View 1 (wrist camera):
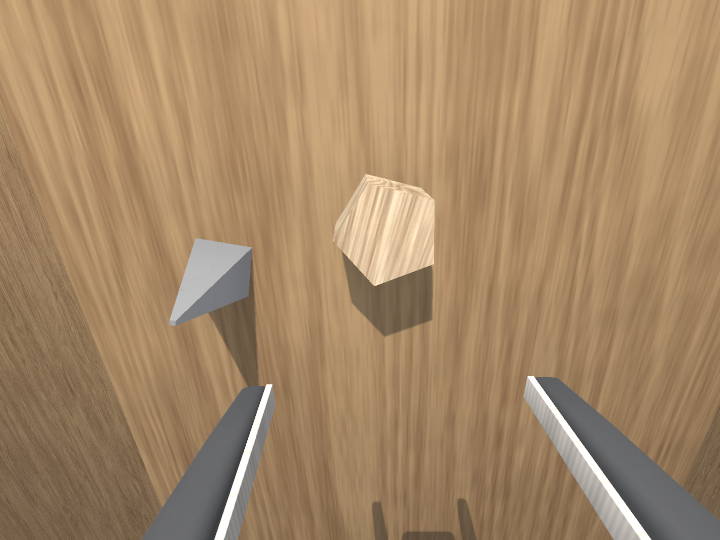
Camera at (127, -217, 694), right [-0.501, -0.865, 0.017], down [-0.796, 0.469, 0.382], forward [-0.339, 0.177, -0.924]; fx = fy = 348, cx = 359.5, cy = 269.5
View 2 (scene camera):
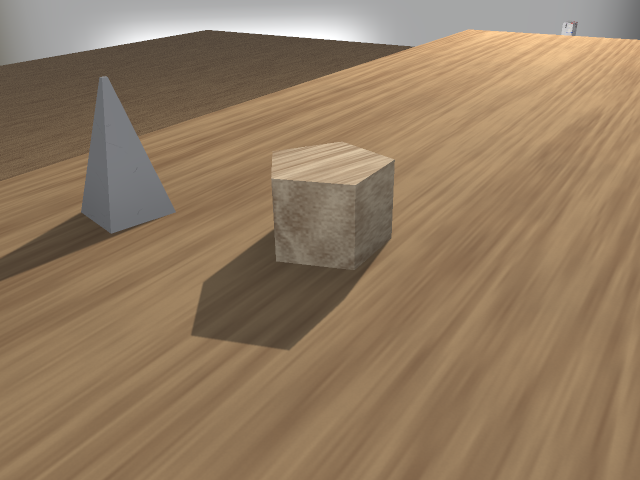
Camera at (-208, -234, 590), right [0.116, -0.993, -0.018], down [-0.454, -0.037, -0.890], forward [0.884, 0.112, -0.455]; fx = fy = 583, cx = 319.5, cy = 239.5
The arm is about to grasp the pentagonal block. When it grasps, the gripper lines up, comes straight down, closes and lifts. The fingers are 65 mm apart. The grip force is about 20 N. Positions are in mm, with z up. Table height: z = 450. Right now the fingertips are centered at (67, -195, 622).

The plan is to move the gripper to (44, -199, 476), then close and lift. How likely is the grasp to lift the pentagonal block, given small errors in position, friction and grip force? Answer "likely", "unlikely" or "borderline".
borderline

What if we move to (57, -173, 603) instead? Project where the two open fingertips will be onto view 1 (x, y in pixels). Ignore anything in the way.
(247, 400) and (444, 394)

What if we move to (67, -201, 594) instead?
(306, 326) and (503, 320)

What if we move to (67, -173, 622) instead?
(207, 426) and (448, 418)

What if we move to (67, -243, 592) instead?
(419, 264) and (625, 258)
